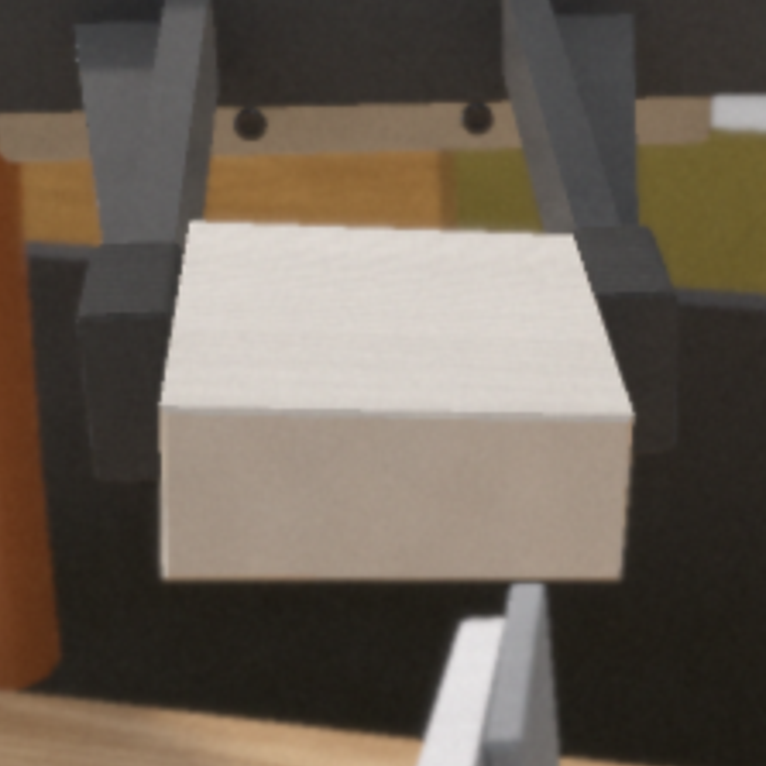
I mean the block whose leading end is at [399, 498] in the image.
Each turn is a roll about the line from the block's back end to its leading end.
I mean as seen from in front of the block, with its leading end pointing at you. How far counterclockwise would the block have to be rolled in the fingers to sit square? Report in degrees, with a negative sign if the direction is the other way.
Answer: 4.3
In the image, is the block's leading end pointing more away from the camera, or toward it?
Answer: Toward
